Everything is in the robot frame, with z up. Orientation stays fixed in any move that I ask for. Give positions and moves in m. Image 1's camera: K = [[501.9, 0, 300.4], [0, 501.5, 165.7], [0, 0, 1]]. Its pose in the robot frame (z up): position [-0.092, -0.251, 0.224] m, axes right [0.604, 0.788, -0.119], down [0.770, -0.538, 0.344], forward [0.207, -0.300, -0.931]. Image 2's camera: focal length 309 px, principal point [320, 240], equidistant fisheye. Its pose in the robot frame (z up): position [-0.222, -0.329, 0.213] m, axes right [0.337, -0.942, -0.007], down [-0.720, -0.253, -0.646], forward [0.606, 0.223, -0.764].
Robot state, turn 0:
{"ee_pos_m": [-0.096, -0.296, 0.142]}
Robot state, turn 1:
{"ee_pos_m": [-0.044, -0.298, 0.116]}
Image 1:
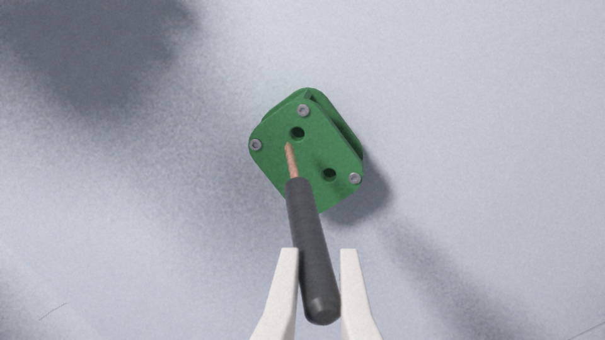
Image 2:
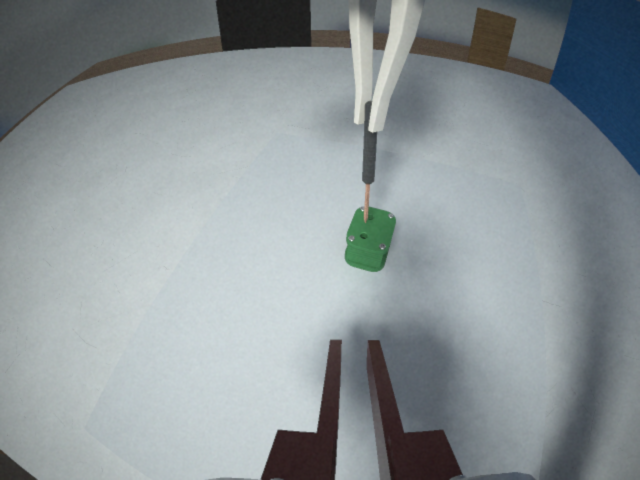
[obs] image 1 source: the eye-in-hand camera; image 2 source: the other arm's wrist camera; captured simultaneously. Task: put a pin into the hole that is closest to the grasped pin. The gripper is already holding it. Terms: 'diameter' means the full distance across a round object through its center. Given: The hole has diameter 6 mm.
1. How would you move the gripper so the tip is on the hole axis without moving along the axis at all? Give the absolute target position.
[-0.041, -0.298, 0.116]
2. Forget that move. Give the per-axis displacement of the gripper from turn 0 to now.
[0.052, -0.002, -0.026]
